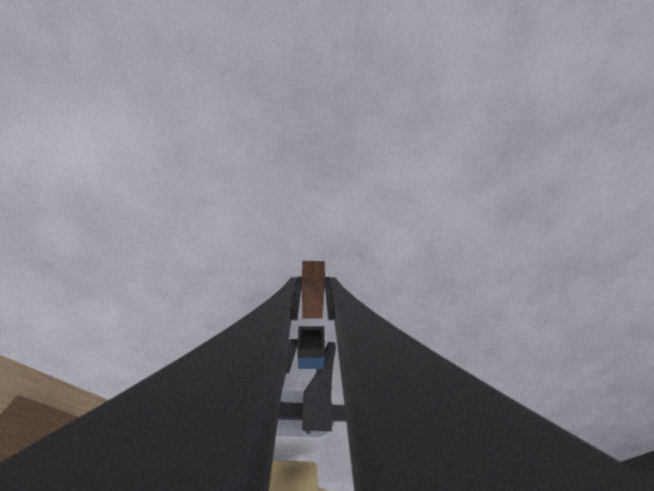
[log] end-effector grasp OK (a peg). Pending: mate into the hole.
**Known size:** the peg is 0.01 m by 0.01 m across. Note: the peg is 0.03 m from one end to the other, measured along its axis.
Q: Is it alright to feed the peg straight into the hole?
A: Yes. It's lined up and straight, so slide it straight in.

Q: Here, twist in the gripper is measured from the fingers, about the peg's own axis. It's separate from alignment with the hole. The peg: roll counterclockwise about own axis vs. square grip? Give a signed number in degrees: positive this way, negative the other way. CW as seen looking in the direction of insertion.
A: 0

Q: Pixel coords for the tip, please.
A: (312, 310)

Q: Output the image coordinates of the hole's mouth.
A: (311, 337)

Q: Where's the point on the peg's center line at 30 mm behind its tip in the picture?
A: (313, 269)

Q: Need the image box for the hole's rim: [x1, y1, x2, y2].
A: [301, 329, 321, 346]

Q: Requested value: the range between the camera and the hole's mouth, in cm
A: 17.4 cm

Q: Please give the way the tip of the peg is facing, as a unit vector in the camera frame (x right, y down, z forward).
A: [-0.05, 0.73, 0.68]

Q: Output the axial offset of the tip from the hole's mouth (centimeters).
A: 2.67 cm

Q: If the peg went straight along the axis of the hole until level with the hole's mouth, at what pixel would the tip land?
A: (312, 337)

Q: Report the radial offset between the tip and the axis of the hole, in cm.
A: 0.04 cm
